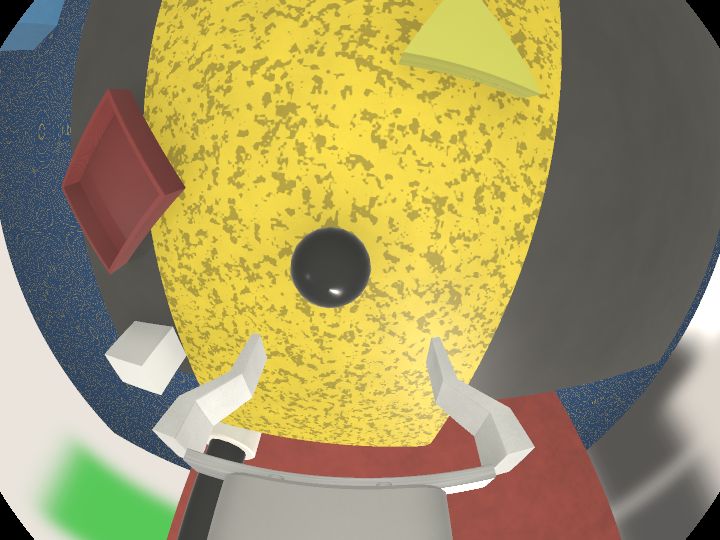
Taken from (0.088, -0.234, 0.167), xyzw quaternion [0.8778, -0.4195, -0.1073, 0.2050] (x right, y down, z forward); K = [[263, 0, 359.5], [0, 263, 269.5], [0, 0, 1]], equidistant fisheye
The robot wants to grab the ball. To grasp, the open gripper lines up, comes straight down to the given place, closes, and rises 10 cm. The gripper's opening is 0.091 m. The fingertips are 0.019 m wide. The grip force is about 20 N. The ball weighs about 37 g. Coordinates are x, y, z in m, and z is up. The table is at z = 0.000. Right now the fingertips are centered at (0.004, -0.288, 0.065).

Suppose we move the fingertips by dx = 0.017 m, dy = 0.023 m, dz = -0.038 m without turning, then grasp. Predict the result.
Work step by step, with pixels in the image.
Open fingertips: (262, 271) and (410, 272)
Their height above the table: 0.028 m
Way in: clear.
The fingers overlap it by 0.021 m from their tips.
Width at the pads: 0.047 m
Once gripped, the pads press on it about 10° from head-on.
Weight: about 37 g
Center of mass: (330, 267), 0.002 m horizontally from the middle of where it's gripped
The pads can hold that.
Answer: It's held firmly, and lifts cleanly.

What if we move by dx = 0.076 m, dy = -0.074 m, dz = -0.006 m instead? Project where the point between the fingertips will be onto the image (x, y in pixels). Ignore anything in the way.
(523, 320)

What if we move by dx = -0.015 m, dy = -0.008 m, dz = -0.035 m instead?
(343, 332)

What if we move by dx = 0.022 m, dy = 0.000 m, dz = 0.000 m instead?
(371, 326)
